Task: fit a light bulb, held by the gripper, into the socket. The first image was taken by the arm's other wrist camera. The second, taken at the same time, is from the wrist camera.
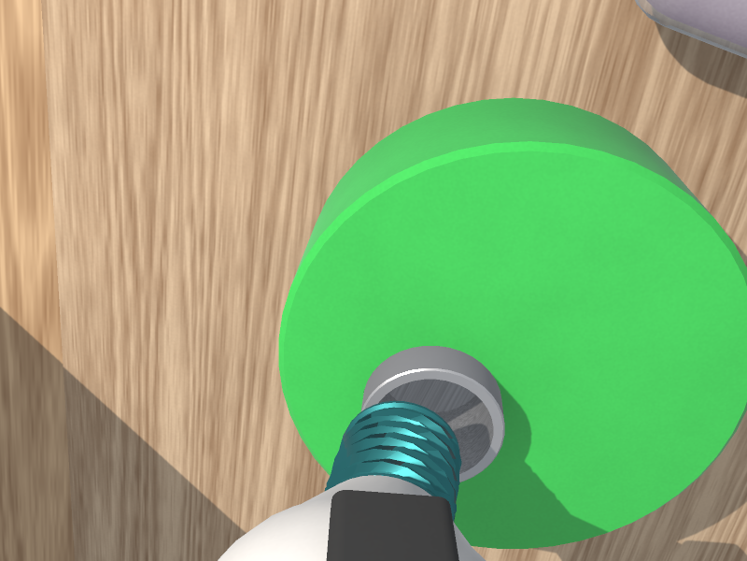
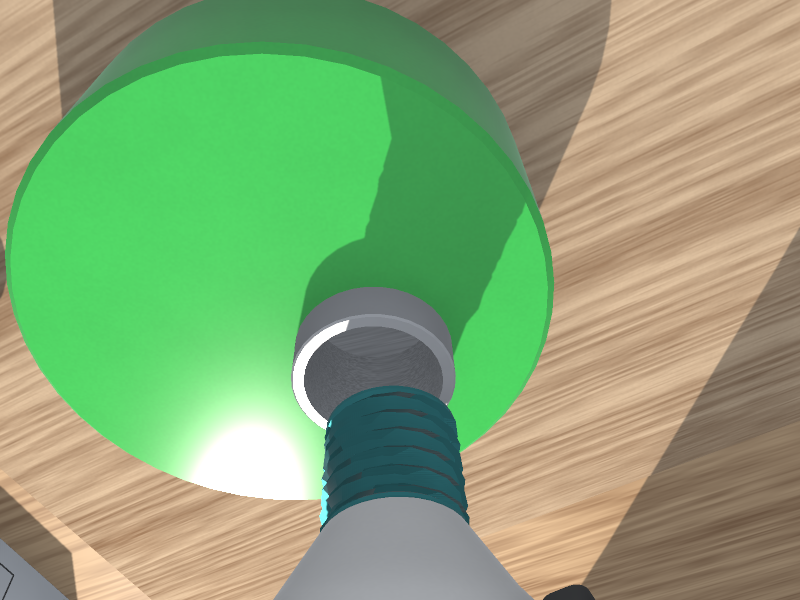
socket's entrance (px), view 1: [431, 430]
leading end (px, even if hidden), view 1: [401, 448]
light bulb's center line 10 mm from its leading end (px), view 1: [395, 478]
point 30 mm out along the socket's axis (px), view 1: [429, 528]
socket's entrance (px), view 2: [373, 382]
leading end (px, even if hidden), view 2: [390, 429]
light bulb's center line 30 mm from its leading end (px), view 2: [396, 565]
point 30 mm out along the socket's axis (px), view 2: [372, 498]
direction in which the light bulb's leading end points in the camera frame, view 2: [-0.03, -0.64, 0.77]
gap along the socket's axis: 7.5 mm
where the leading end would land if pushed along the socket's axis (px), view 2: [390, 403]
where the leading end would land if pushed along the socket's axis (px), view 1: [403, 427]
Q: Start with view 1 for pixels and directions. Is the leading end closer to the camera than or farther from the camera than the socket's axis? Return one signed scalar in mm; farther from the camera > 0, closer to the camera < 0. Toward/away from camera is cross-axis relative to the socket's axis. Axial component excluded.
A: -0.4
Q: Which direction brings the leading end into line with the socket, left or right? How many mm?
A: right, 6.3 mm
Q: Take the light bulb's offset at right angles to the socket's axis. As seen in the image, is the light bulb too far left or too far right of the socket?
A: Too far left
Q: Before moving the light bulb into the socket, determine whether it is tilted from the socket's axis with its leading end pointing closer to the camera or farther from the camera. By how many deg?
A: farther, 2°
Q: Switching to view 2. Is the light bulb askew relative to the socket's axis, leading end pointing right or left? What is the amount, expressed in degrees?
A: left, 1°
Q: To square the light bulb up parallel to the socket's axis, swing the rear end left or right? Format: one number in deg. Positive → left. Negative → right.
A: 1
